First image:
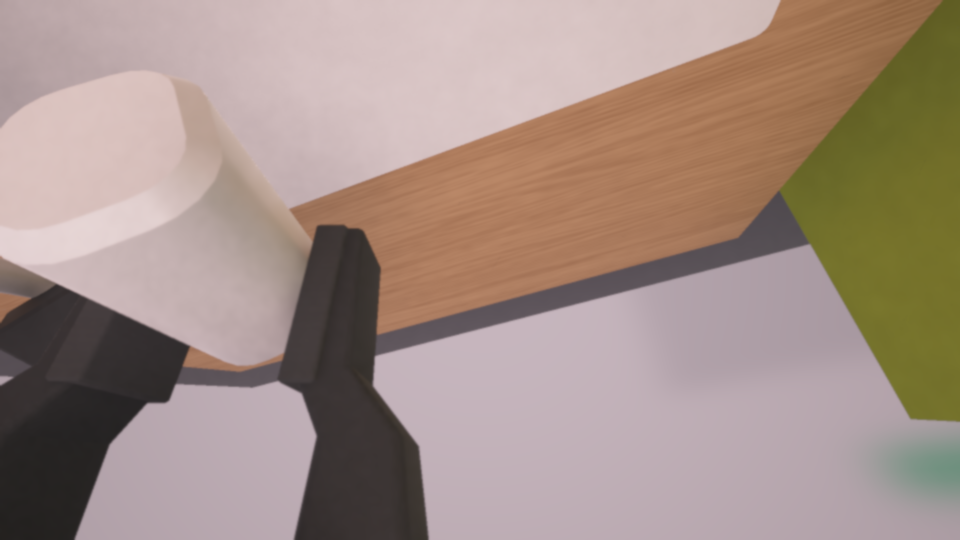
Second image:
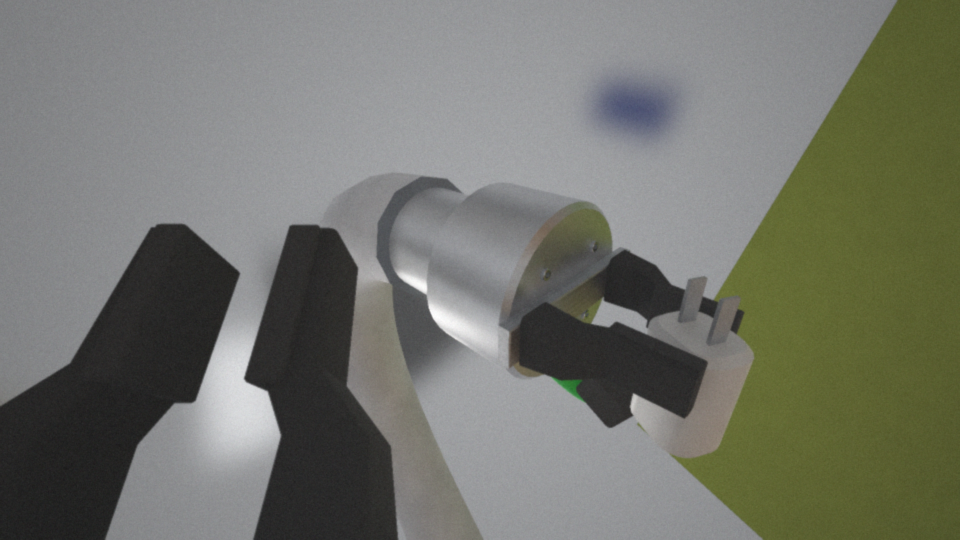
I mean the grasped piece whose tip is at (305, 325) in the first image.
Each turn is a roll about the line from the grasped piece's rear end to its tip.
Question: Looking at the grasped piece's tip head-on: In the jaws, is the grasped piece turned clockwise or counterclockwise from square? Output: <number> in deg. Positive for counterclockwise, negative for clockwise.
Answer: -29
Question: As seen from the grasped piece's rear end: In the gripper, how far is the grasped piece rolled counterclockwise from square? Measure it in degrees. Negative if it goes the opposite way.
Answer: 29
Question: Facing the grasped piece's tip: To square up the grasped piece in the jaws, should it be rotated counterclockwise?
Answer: Yes
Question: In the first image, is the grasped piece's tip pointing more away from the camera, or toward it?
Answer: Away
